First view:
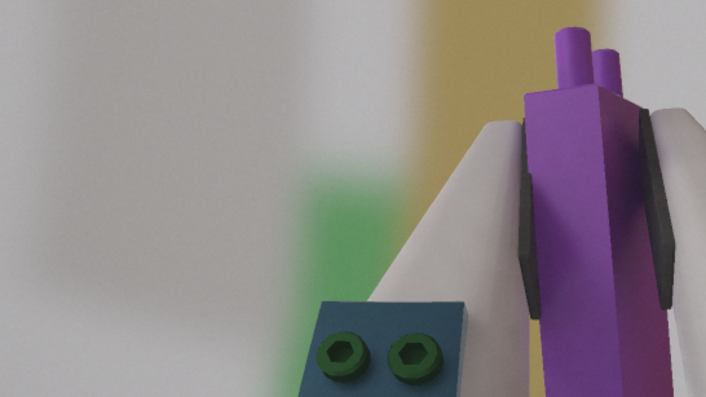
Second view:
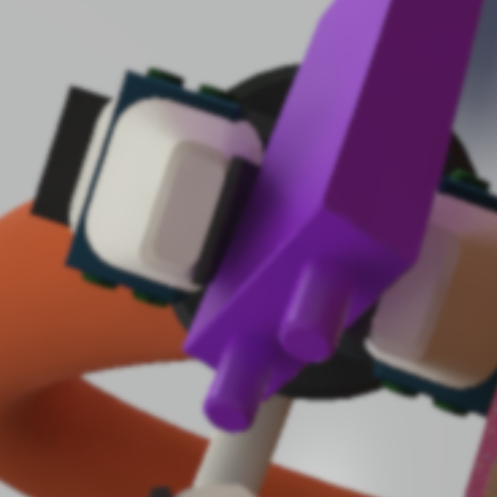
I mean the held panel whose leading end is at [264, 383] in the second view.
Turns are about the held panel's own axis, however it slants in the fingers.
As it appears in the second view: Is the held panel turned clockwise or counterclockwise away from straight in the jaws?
Clockwise
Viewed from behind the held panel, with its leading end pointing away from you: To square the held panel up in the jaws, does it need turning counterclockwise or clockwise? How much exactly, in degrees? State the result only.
Clockwise, 19 degrees
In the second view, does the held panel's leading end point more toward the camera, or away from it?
Toward
